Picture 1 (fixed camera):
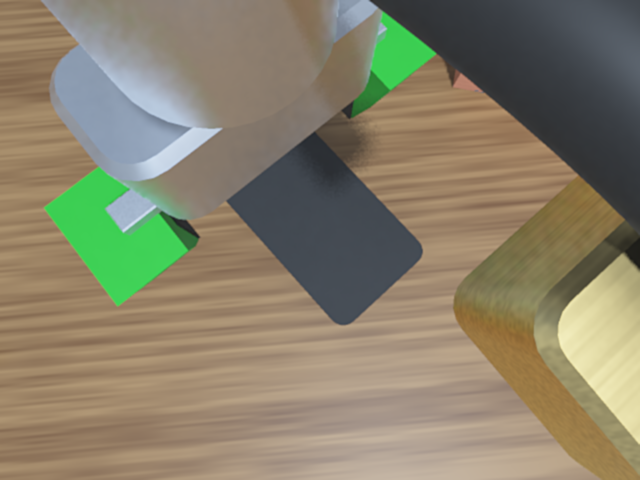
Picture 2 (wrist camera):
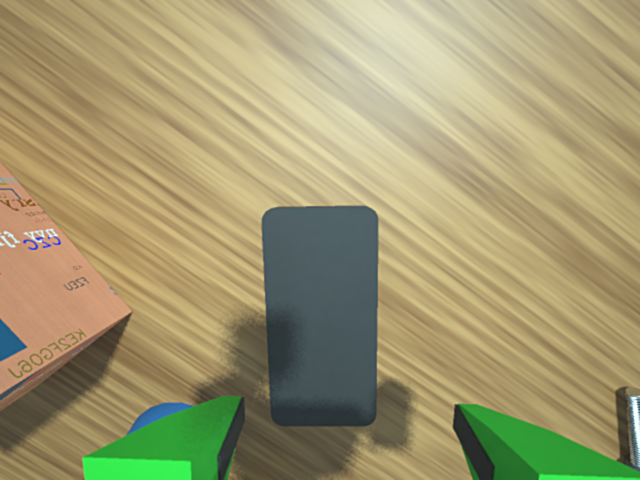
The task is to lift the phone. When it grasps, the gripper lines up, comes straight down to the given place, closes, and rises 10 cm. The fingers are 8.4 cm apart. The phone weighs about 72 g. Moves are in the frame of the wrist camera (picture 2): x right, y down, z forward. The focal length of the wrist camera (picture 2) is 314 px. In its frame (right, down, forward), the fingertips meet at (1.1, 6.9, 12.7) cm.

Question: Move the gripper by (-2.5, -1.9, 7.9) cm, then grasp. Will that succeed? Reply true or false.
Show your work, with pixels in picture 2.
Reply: Open fingertips: (235, 314) and (363, 318)
Their height above the table: 0.1 cm
Way in: a finger hits the phone at (366, 314).
Answer: false

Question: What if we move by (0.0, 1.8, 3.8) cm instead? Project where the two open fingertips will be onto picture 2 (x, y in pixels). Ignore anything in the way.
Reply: (262, 404) and (422, 409)

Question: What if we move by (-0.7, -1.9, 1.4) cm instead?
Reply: (237, 350) and (424, 355)
